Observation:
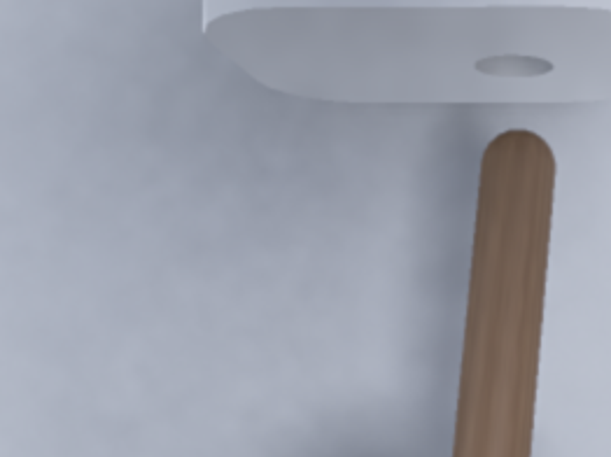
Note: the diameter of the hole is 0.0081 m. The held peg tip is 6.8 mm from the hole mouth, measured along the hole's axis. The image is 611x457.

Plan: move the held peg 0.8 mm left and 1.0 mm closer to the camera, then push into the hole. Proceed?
Not yet. That move goes the wrong way. Swing the held peg's tail end 5.3 degrees right and 8.9 degrees farther from the camera, pivoting on its tip. Shift the held peg 0.8 mm left and 1.0 mm farther from the camera. Then slide it straight in.
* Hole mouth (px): [513, 66]
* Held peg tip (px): [521, 132]
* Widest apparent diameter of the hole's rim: 79 px
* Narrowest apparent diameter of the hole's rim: 22 px
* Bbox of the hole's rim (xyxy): [473, 55, 553, 77]
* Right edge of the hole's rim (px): [553, 67]
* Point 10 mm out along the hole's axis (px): [514, 165]
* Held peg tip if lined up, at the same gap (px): [514, 134]
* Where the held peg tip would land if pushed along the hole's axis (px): [521, 64]
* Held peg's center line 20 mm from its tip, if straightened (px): [522, 330]
